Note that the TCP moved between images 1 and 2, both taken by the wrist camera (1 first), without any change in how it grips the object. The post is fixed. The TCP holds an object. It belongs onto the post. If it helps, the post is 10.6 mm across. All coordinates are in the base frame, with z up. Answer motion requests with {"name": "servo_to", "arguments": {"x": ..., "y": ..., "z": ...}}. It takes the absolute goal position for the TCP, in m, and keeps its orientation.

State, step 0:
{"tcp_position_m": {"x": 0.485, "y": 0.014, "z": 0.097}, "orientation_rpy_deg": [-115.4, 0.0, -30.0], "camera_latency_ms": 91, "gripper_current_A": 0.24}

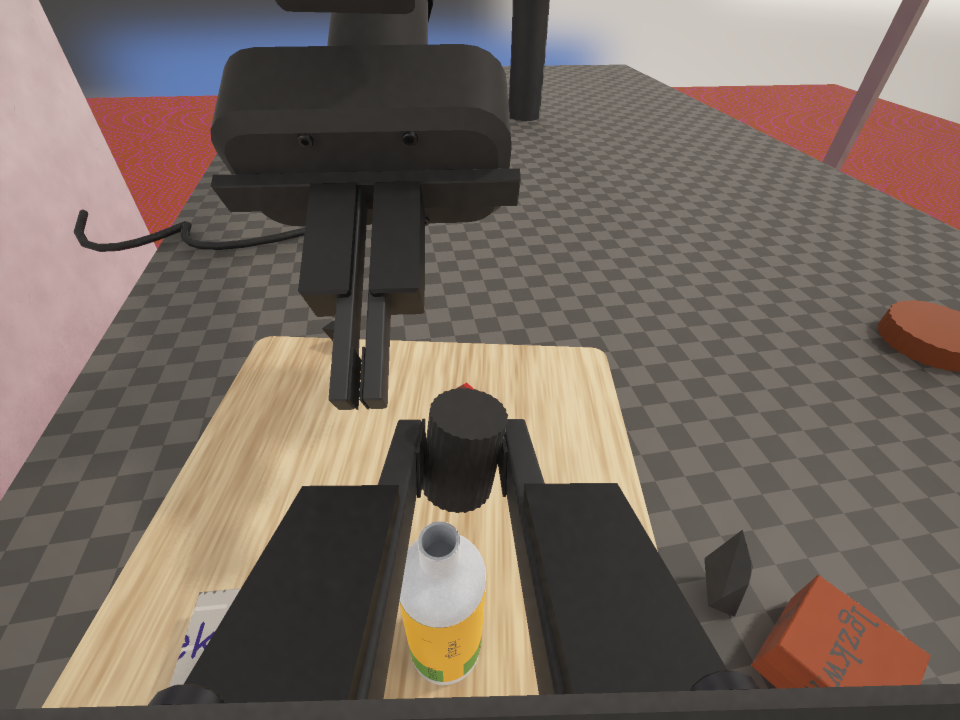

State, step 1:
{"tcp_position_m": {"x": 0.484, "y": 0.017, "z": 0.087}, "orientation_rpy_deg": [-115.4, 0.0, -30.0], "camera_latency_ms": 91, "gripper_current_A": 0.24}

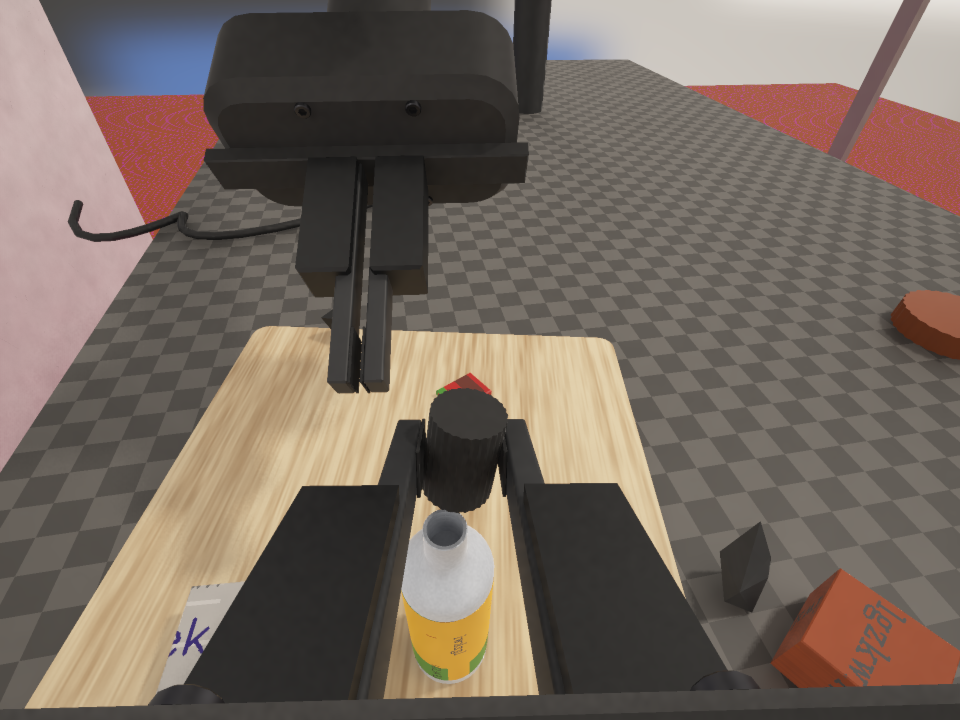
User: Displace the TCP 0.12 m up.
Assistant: {"name": "servo_to", "arguments": {"x": 0.484, "y": 0.017, "z": 0.207}}
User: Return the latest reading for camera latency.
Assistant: 91 ms
